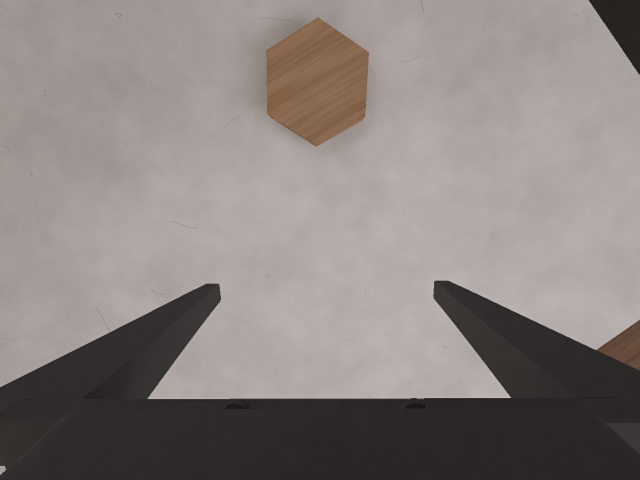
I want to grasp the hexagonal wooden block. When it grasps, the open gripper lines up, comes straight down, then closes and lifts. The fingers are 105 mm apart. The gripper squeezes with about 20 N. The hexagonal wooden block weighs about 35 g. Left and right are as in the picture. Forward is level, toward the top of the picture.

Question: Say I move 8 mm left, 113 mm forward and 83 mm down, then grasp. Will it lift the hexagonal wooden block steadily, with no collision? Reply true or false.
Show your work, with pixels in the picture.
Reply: Open fingertips: [240, 91] and [392, 86]
Their height above the table: 11 mm
Way in: clear.
The fingers overlap it by 4 mm from their tips.
Width at the pads: 67 mm
Once gripped, the pads press on it head-on.
Weight: about 35 g
Center of mass: [317, 87], 2 mm horizontally from the middle of where it's gripped
The pads can hold that.
Answer: true

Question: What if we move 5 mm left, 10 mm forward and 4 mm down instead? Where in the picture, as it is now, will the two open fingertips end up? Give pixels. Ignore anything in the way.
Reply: [212, 268] and [422, 265]

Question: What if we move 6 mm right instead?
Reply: [232, 291] and [446, 289]

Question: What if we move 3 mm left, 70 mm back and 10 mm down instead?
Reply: [231, 395] and [411, 394]

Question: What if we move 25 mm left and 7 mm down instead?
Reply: [178, 285] and [380, 283]

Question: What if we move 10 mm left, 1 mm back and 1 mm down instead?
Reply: [201, 292] and [412, 289]

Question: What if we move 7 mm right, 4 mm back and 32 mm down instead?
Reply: [250, 276] and [424, 274]

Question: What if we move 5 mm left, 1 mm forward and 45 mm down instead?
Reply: [237, 263] and [399, 260]

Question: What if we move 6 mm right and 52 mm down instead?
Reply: [257, 261] and [414, 258]
